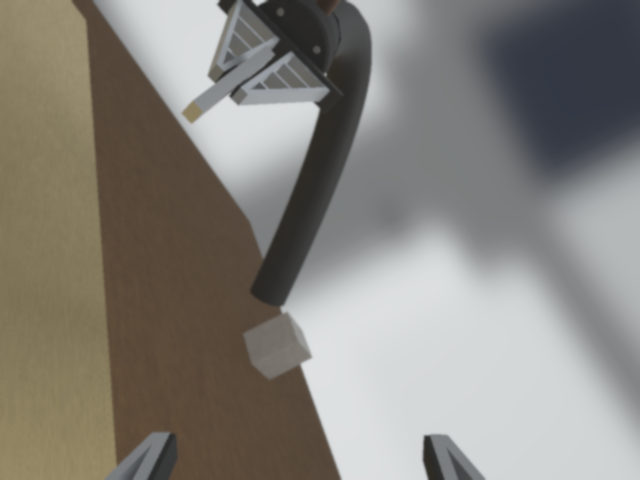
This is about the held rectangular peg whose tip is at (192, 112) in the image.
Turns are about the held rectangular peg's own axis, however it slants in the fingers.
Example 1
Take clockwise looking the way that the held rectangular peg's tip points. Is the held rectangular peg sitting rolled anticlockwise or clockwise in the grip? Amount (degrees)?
5° anticlockwise
